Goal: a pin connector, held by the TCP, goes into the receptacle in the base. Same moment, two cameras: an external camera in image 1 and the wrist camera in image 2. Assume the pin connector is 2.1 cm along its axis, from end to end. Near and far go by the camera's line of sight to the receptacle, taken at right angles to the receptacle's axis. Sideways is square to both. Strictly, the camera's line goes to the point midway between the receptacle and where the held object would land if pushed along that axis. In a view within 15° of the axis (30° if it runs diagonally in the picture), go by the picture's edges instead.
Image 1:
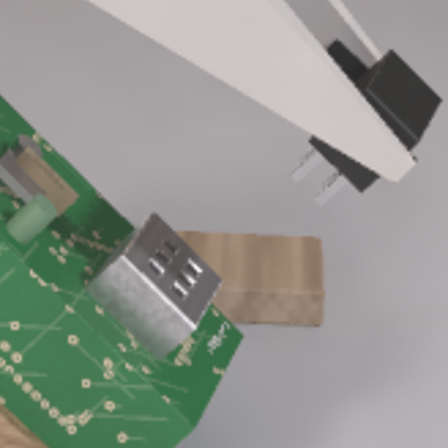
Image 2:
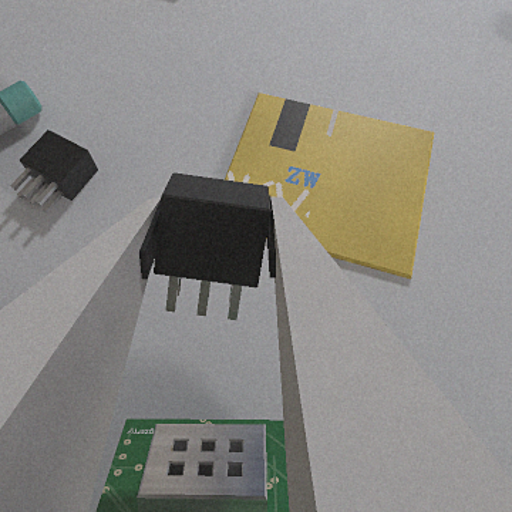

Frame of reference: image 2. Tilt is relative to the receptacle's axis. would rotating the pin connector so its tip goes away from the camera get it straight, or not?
no
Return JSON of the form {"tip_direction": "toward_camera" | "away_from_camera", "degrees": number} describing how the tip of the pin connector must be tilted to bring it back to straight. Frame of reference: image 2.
{"tip_direction": "toward_camera", "degrees": 2}
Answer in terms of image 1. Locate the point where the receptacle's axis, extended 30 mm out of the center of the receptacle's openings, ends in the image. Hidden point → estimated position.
(307,146)
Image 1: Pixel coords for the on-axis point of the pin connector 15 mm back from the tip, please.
(380,117)
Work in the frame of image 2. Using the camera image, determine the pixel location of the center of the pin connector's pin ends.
(203,304)
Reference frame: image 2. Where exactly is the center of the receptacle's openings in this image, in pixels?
(206,456)
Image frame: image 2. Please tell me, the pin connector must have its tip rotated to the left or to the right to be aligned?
To the right.
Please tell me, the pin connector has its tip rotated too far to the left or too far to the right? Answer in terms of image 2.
Too far to the left.
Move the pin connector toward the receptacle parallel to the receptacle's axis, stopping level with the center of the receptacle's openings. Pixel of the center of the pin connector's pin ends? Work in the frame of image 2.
(208,438)
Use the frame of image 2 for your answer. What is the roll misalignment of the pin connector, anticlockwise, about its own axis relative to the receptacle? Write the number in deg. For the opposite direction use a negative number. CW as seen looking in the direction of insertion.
1
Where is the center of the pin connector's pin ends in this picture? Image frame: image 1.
(315,175)
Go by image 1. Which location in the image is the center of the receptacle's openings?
(175,267)
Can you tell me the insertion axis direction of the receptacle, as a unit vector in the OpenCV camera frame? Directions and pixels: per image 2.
[0.02, 0.96, 0.28]
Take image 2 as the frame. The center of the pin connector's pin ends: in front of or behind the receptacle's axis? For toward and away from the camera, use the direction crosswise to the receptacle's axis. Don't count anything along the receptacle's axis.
Behind
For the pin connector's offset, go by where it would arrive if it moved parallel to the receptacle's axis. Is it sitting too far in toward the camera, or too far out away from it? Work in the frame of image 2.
Too far out away from it
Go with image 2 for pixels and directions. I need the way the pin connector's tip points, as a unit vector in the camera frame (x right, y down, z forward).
[-0.14, 0.95, 0.29]
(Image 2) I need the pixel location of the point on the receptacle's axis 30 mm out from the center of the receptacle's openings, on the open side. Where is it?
(199,305)
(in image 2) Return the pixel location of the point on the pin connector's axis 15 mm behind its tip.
(214,223)
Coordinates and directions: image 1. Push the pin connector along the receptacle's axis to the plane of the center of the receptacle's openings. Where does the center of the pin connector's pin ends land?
(193,286)
